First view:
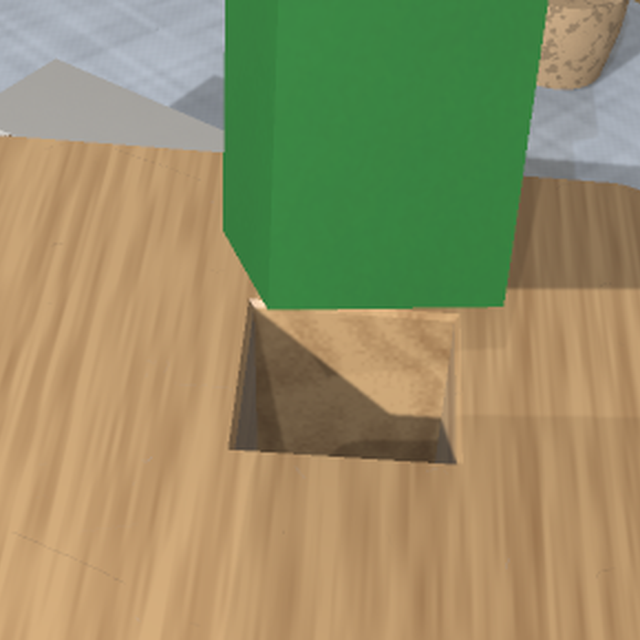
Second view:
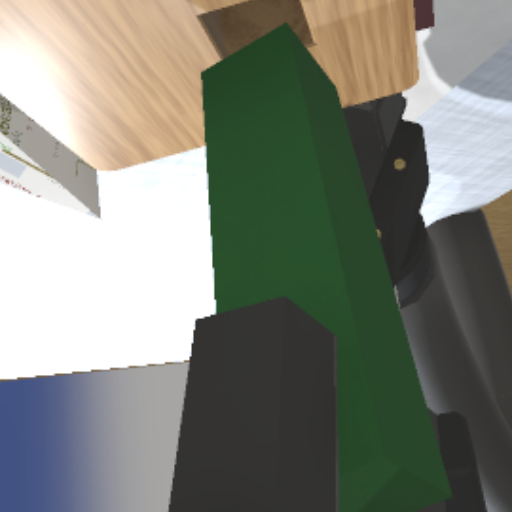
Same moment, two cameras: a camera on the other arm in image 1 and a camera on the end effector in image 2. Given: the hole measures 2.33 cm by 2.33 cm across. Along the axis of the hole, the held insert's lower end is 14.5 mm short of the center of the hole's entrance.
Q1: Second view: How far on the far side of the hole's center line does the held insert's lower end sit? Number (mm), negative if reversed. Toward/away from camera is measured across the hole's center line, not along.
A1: -0.1
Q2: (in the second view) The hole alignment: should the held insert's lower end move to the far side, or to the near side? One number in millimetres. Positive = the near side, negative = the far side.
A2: -0.1
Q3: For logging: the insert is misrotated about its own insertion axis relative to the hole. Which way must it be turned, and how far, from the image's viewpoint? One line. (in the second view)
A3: clockwise 16 degrees
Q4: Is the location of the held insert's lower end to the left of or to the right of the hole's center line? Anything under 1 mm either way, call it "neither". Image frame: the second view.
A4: neither
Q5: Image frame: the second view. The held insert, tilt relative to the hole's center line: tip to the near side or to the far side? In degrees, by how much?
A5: 18° to the far side
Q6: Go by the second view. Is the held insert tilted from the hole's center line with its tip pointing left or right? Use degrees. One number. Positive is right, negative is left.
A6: +1
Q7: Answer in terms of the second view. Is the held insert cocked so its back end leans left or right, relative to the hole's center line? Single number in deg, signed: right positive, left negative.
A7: -1
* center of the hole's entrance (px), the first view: (350, 378)
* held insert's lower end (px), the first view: (357, 267)
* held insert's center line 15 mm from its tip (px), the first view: (368, 108)
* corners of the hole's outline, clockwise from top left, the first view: (253, 302), (455, 317), (457, 460), (234, 445)
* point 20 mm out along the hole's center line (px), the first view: (359, 219)
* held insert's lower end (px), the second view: (270, 79)
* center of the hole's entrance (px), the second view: (260, 31)
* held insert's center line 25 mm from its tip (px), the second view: (283, 154)
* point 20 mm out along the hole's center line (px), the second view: (275, 99)
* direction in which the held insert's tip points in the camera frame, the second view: [-0.18, -0.69, 0.70]
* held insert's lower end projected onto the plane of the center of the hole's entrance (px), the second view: (260, 31)
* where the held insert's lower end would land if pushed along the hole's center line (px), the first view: (350, 377)
